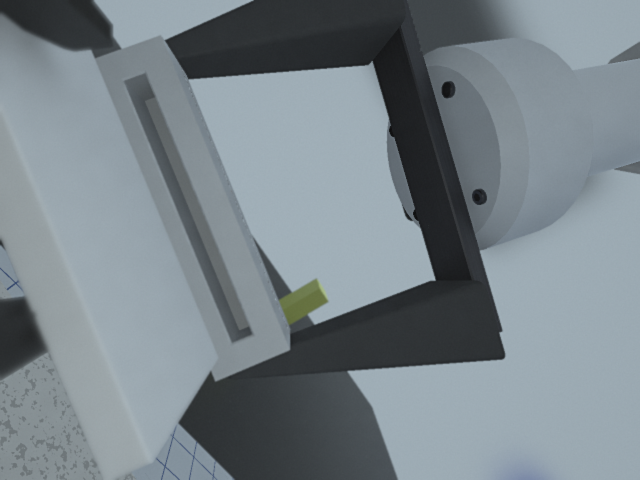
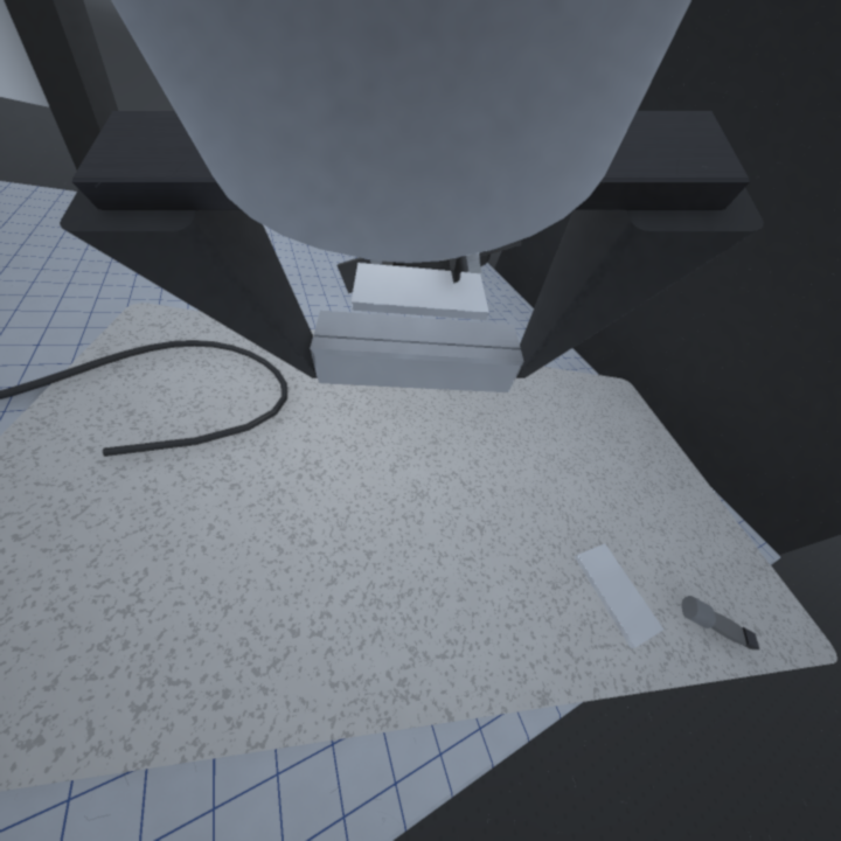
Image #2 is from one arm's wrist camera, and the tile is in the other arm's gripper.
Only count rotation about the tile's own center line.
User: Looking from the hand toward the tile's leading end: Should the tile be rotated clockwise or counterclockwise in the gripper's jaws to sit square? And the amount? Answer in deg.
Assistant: 21.6° clockwise
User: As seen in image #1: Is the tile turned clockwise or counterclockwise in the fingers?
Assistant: Counterclockwise
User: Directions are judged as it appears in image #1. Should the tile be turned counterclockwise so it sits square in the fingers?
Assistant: No
